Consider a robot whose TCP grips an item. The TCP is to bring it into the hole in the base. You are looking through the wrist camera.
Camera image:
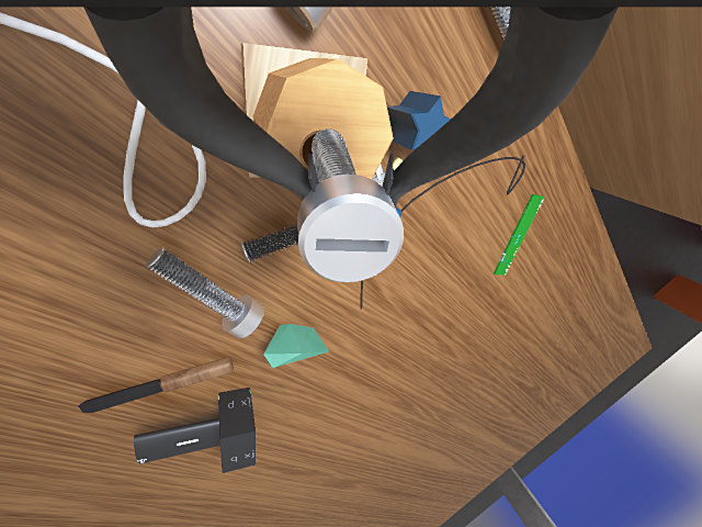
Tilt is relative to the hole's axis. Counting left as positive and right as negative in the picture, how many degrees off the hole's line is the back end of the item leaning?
11.9°
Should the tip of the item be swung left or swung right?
It should be swung left.
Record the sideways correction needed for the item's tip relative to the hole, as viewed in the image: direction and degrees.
Left, 11.9°
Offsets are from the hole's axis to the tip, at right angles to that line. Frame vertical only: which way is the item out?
Toward the top
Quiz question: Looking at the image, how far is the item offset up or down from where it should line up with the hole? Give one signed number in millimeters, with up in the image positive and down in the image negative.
+4.4 mm
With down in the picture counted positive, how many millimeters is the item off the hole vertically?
-4.4 mm
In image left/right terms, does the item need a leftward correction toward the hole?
Yes
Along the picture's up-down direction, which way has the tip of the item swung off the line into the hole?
Upward
